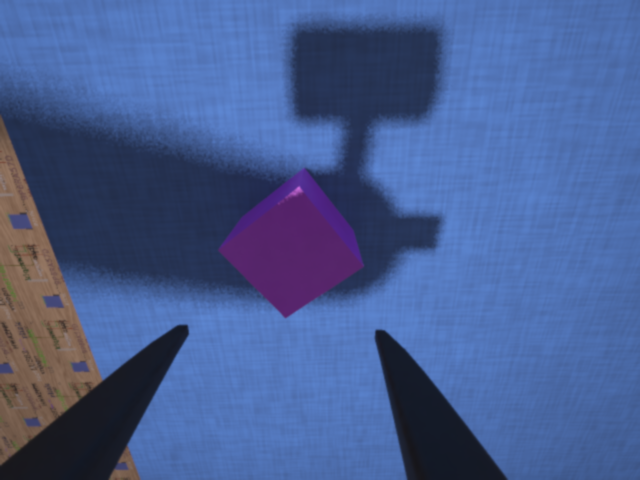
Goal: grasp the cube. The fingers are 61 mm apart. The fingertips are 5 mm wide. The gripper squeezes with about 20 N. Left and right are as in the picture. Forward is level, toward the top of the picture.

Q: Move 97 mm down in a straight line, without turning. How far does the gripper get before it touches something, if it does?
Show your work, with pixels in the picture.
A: Path of the gripper's tip: [282, 331] to [299, 228]
Height above the table: 132 mm to 36 mm
After 76 mm, a finger hits the cube at [240, 237].
Answer: About 76 mm
